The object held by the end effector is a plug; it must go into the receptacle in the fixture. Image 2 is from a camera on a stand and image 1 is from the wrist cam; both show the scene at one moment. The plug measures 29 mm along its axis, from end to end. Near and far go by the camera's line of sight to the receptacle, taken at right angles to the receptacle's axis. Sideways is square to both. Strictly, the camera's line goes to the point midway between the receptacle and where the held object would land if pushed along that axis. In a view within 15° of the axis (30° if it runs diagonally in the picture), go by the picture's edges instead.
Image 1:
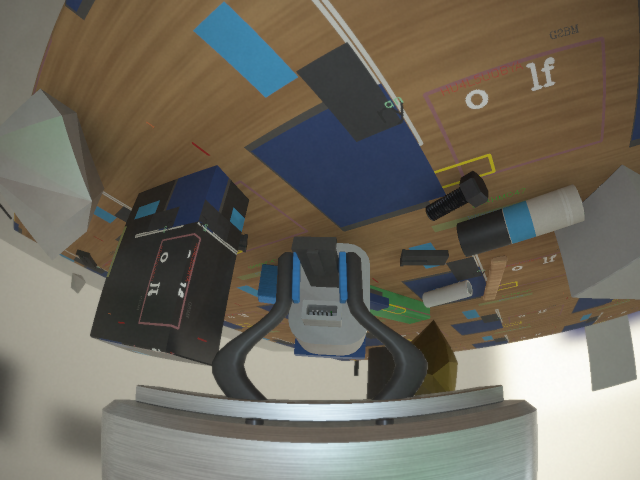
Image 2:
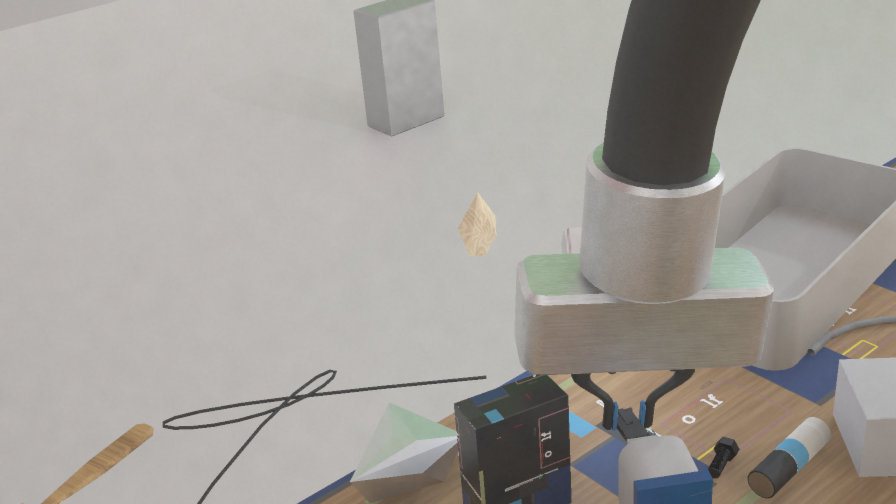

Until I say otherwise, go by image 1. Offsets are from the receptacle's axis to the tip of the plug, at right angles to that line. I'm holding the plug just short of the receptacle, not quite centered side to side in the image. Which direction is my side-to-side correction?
Leftward.
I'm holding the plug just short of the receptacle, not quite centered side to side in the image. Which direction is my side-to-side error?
Rightward.
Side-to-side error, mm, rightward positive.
4 mm
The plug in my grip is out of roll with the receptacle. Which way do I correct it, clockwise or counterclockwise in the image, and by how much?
Counterclockwise, by 3.2°.
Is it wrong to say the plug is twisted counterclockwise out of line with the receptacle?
Yes
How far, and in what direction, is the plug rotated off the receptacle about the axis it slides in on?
3.2 degrees clockwise
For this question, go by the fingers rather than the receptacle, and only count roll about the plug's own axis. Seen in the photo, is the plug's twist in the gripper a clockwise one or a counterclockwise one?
It's a clockwise twist.
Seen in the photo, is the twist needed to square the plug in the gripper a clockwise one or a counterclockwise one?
It's a counterclockwise twist.
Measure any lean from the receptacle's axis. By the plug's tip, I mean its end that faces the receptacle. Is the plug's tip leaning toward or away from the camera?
It's leaning toward the camera.
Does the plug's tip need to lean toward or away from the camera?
It needs to lean away from the camera.
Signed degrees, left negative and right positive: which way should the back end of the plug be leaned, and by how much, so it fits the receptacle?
+5.6°
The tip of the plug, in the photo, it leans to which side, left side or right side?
right
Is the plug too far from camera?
Yes
